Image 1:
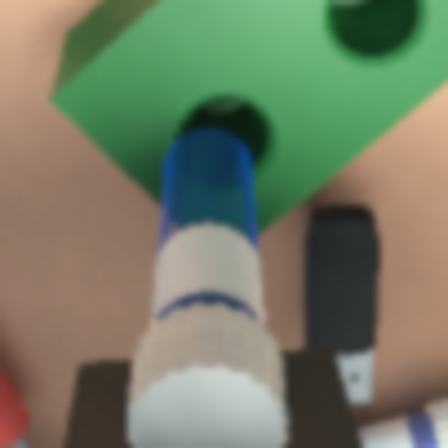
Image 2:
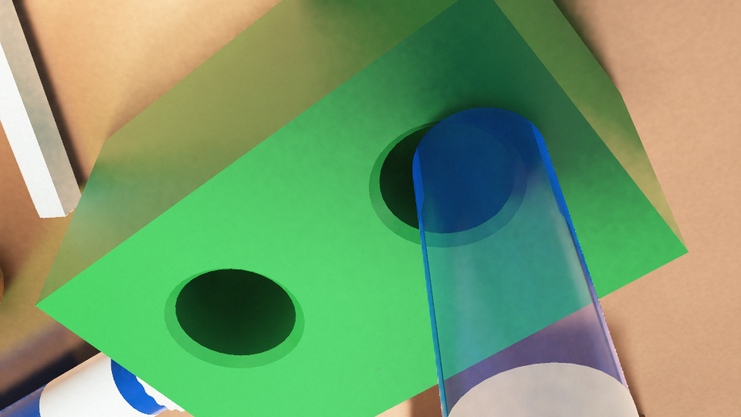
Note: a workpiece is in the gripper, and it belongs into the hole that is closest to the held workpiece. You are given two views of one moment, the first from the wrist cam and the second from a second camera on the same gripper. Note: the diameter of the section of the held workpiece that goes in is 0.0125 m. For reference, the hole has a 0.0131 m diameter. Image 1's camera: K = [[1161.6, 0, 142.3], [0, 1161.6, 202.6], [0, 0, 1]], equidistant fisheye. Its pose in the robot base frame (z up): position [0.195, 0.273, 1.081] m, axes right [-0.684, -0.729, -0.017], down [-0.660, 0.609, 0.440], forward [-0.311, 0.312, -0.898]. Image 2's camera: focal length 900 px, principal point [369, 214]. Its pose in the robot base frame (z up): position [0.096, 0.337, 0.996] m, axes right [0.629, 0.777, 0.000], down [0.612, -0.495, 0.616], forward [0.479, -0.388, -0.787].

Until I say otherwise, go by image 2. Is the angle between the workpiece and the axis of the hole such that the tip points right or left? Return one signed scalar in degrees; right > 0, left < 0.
-2

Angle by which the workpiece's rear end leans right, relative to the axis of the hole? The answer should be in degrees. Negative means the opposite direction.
+2

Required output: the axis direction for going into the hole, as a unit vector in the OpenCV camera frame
[0.00, -0.62, 0.79]

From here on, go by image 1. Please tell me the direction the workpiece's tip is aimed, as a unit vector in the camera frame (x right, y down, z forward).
[0.05, -0.44, 0.90]

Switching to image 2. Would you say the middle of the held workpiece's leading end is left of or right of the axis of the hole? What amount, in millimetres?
3.2 mm right

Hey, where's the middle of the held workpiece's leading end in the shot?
[478, 159]

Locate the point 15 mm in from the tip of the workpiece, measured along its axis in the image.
[502, 266]

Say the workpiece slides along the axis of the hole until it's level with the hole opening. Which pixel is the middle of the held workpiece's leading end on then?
[478, 157]

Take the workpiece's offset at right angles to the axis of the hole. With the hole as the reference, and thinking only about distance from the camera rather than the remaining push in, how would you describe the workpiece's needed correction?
Further from the camera

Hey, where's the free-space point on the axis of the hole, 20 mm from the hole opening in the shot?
[465, 339]

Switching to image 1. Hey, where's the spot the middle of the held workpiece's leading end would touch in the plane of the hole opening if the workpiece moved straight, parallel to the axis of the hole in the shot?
[208, 164]

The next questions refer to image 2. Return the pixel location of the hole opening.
[447, 187]

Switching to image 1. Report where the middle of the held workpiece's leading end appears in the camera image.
[208, 165]

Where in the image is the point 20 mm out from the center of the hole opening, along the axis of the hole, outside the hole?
[232, 202]

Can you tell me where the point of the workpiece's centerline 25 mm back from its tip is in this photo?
[208, 247]

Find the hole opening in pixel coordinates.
[225, 141]

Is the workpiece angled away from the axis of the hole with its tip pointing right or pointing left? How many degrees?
2° right

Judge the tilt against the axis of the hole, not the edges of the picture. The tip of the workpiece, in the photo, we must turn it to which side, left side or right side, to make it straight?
left
